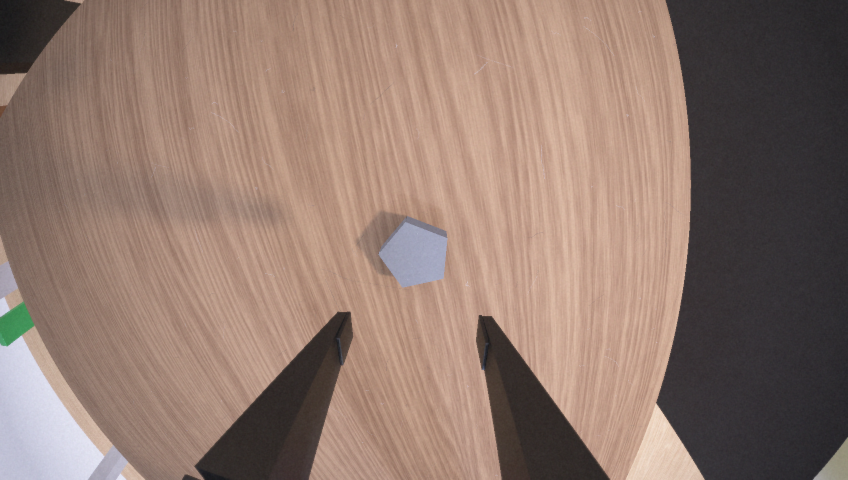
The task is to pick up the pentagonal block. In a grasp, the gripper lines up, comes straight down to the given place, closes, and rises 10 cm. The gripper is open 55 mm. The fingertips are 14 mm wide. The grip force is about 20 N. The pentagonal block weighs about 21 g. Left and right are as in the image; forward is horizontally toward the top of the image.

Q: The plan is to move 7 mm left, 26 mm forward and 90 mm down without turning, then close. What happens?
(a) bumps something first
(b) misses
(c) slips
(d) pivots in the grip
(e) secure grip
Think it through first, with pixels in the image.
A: Open fingertips: (367, 215) and (450, 217)
Their height above the table: 10 mm
Way in: clear.
The fingers overlap it by 6 mm from their tips.
They meet a corner or a slope.
That's too steep for friction to hold.
Answer: c
